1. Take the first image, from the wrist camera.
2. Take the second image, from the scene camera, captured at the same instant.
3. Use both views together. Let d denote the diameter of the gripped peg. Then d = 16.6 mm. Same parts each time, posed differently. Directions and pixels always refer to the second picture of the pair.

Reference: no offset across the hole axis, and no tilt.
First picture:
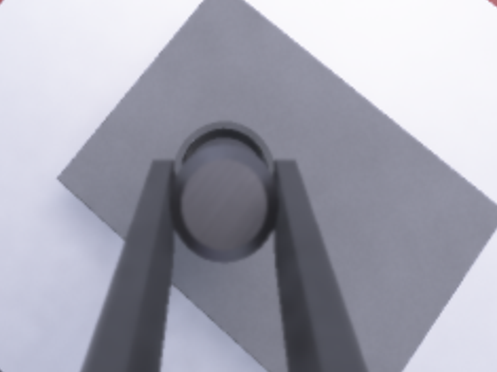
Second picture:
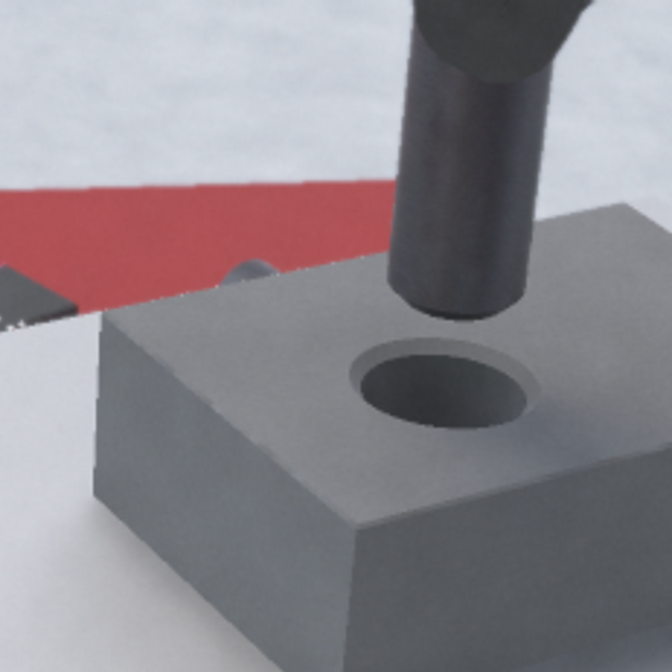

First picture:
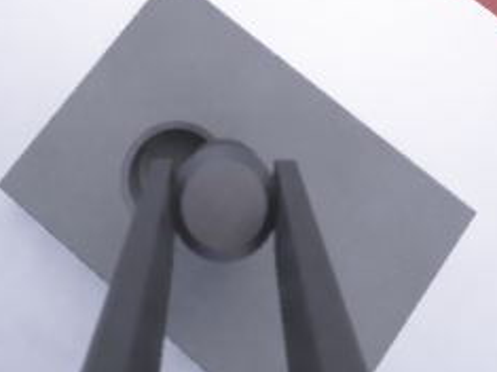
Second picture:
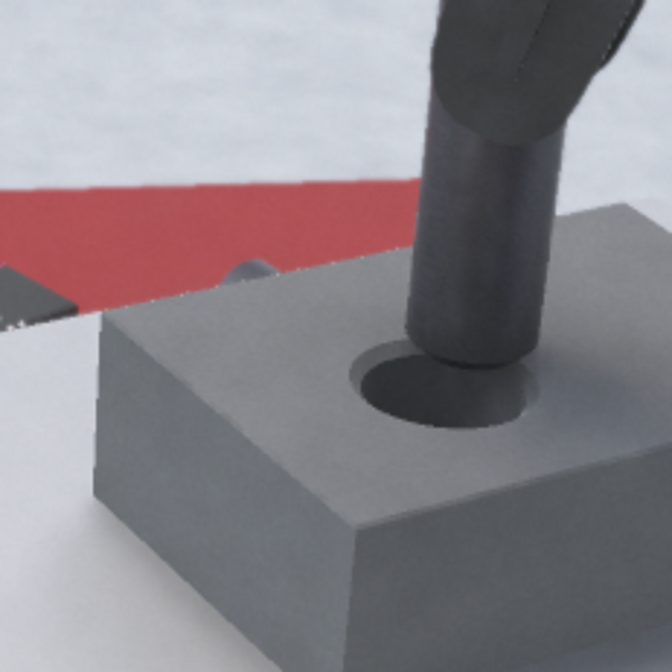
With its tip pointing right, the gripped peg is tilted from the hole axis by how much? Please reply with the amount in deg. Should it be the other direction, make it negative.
0
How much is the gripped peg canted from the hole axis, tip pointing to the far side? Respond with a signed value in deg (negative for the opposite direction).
0
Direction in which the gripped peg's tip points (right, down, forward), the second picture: [-0.09, 0.83, 0.55]

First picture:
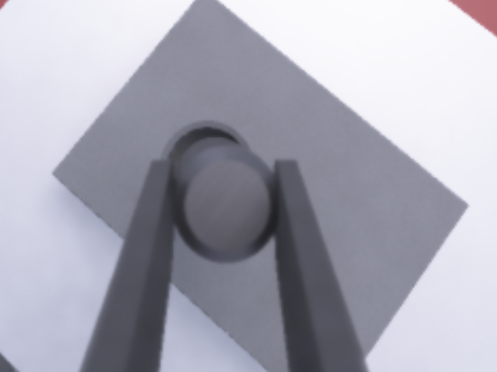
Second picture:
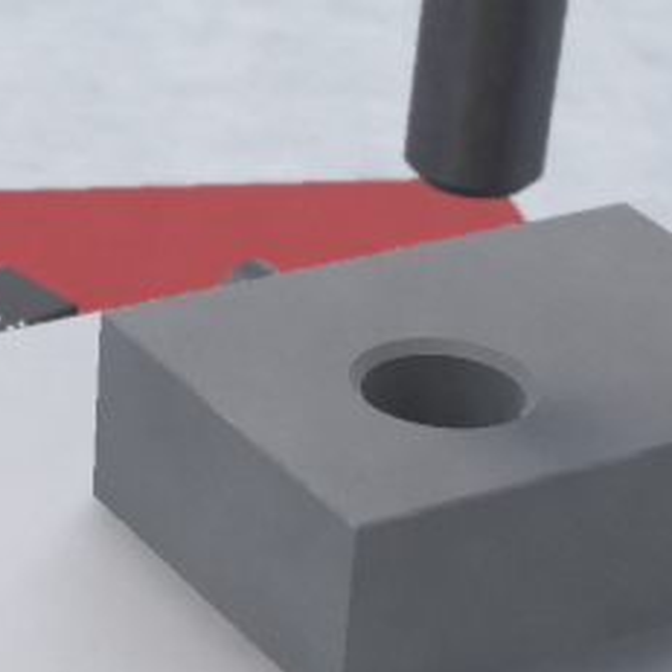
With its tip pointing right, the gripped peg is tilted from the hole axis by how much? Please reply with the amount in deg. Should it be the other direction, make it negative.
-1
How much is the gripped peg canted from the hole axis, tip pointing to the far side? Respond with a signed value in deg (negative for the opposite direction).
-3
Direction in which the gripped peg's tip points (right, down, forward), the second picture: [-0.11, 0.85, 0.51]

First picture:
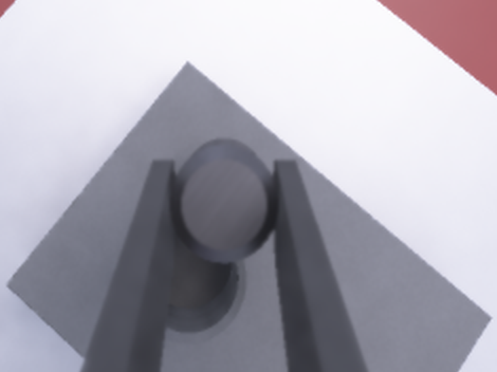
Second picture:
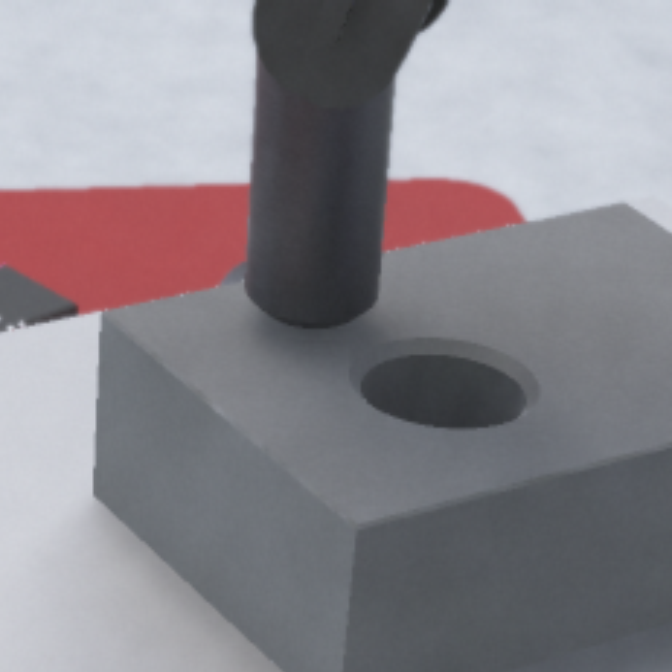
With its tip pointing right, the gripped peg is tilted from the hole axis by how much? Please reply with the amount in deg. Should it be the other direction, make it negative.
1
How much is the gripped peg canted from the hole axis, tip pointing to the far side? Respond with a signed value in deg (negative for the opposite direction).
3
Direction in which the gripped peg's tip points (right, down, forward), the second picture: [-0.07, 0.80, 0.59]

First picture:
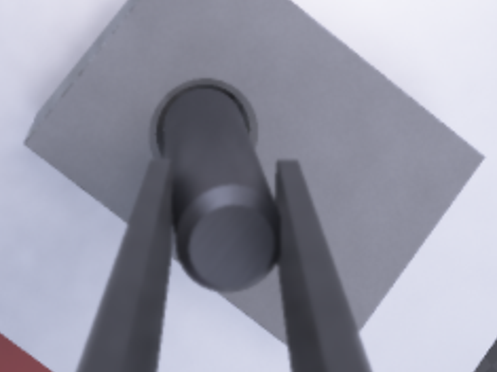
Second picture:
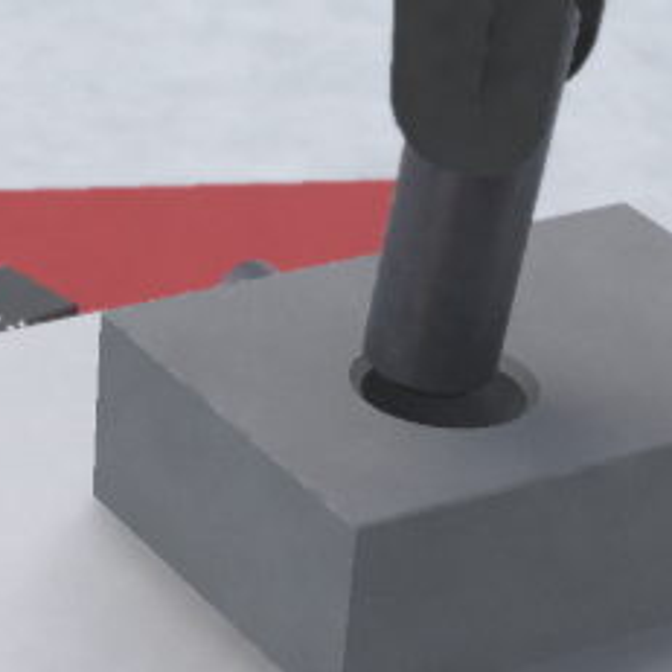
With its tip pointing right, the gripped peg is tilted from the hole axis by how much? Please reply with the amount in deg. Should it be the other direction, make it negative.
-5
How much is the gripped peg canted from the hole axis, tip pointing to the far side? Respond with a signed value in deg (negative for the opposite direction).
2
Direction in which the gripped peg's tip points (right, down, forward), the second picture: [-0.18, 0.80, 0.57]

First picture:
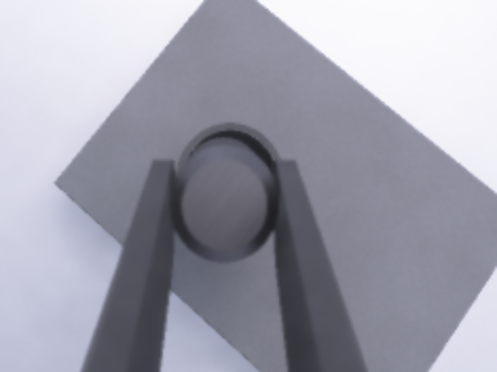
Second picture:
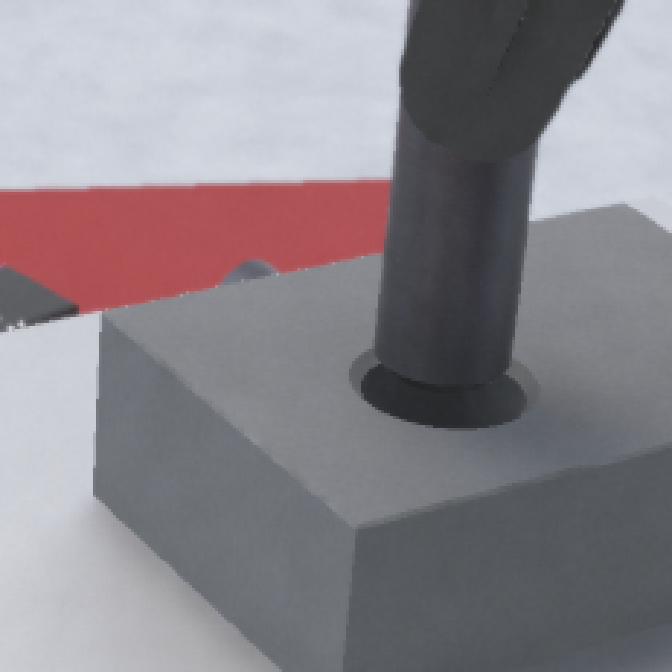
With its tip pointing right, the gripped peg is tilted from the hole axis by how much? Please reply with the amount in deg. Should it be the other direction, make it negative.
0
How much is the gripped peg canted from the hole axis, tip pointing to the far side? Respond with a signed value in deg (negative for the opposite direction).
0
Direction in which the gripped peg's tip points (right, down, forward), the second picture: [-0.09, 0.83, 0.55]
